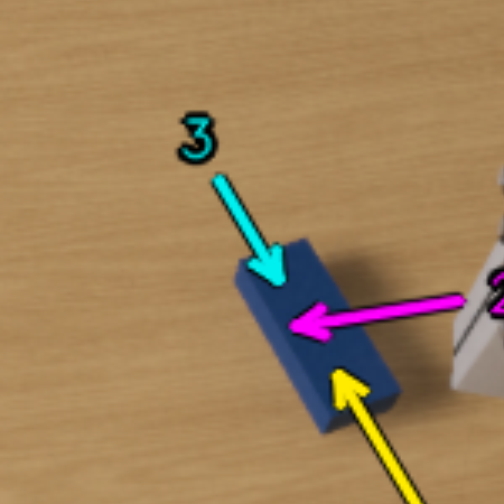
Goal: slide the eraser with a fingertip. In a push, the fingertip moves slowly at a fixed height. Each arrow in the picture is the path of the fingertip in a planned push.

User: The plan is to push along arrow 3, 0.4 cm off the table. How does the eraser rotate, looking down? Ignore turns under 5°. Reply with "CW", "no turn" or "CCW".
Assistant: no turn
